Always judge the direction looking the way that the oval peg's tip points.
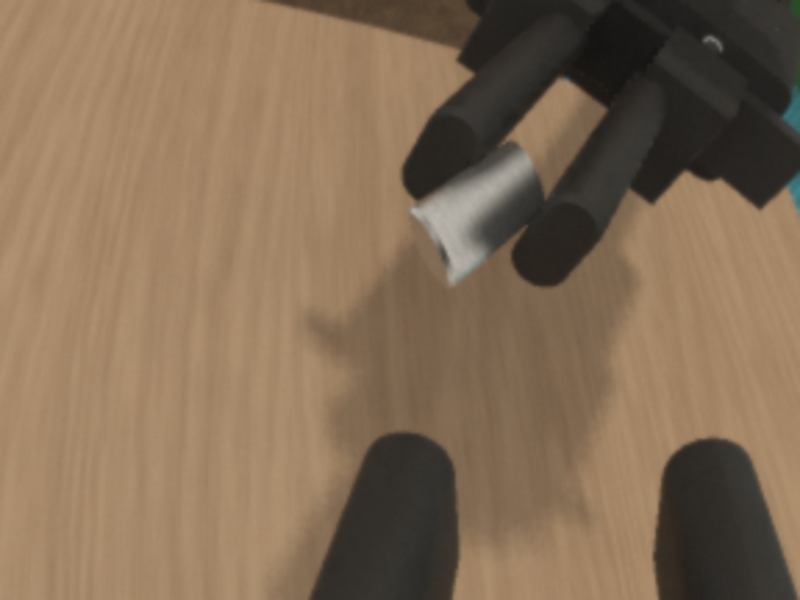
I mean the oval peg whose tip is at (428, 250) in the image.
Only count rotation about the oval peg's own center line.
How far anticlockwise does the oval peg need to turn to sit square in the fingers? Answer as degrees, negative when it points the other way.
-30

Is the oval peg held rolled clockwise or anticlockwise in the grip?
anticlockwise
